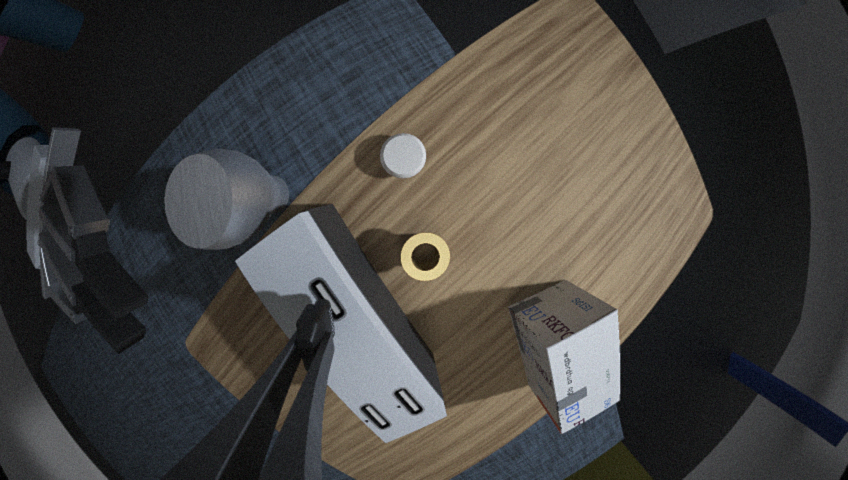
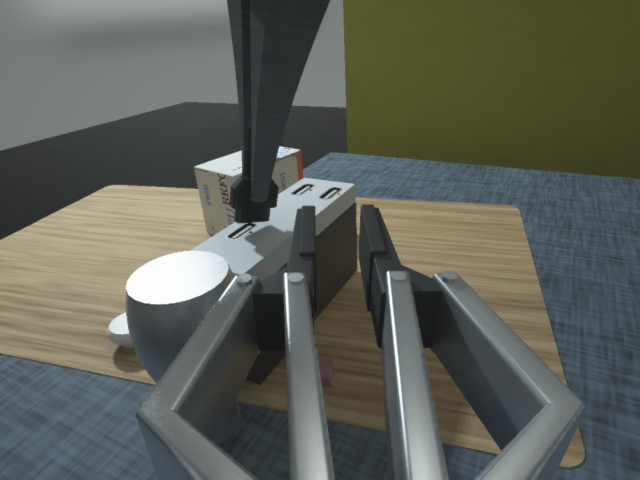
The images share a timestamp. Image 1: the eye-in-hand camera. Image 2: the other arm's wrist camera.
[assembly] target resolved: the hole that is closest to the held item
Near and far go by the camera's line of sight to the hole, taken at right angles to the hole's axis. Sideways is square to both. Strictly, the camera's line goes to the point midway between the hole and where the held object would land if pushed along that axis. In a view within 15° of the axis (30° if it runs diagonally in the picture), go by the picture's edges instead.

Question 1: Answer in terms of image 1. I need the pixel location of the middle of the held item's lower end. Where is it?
(325, 317)

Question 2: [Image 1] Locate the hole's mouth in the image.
(327, 299)

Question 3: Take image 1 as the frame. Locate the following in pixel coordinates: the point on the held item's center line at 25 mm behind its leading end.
(310, 351)

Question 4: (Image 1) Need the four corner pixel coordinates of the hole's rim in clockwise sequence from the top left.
(308, 285), (320, 277), (346, 314), (334, 321)

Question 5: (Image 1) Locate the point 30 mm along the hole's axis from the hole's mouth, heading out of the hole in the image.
(312, 326)

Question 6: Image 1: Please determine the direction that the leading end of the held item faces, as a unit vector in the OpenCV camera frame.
[-0.01, -0.36, 0.93]

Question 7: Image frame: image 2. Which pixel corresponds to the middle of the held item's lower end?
(252, 220)

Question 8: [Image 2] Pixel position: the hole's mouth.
(241, 230)

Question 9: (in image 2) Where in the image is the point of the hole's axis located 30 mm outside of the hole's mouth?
(234, 185)

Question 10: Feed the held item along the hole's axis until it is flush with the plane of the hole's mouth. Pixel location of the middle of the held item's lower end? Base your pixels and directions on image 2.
(253, 227)

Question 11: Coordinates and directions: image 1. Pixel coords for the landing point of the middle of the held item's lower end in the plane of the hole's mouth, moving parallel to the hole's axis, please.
(327, 313)

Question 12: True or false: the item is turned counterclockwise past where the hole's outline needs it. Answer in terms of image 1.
False

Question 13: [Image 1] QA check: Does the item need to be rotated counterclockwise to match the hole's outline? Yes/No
Yes

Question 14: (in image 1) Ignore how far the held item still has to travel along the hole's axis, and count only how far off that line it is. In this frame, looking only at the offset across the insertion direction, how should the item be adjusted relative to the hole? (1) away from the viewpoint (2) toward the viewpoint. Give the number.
2

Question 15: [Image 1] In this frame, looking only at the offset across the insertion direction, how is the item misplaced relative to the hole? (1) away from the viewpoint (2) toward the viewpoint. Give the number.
1

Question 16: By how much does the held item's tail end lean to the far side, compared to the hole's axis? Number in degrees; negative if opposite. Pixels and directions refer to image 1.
+12.2

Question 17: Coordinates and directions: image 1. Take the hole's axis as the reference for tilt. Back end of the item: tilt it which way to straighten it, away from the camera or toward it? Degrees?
Toward the camera, 12.2°
